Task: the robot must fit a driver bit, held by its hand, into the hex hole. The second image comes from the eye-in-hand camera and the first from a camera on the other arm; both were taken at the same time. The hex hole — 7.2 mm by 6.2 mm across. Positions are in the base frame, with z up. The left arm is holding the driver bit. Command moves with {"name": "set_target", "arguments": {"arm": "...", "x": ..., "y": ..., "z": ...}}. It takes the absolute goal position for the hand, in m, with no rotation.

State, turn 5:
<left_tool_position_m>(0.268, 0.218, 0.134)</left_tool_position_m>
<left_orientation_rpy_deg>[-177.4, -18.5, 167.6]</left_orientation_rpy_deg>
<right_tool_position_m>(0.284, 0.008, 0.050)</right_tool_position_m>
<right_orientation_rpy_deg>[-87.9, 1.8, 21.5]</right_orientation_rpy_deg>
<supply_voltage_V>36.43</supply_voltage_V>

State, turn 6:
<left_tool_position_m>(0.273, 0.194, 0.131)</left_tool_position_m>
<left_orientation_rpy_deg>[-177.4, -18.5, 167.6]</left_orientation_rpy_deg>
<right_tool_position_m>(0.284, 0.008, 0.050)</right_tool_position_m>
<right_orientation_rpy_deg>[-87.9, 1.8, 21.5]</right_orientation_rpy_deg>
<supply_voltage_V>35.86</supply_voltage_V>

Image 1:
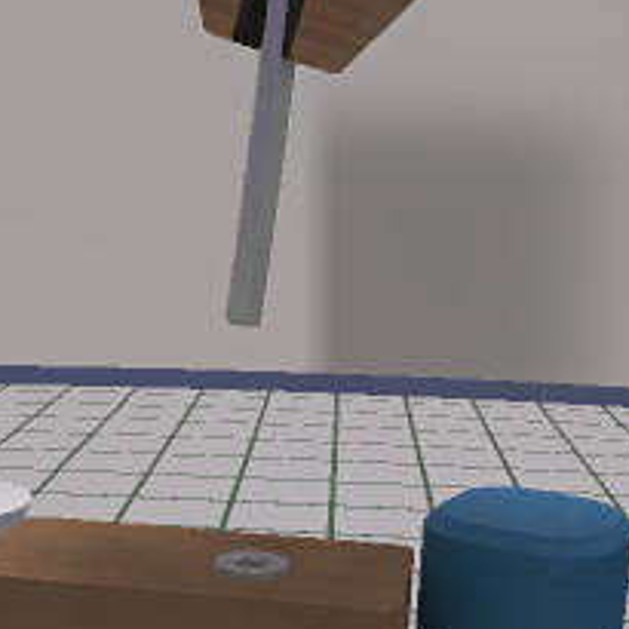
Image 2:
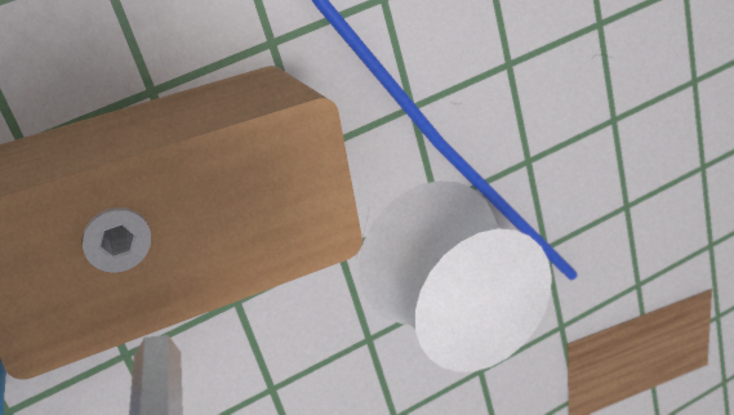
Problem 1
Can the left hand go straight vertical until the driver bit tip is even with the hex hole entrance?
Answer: {"name": "set_target", "arguments": {"arm": "left", "x": 0.273, "y": 0.194, "z": 0.086}}

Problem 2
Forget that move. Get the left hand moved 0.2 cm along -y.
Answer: {"name": "set_target", "arguments": {"arm": "left", "x": 0.273, "y": 0.192, "z": 0.131}}
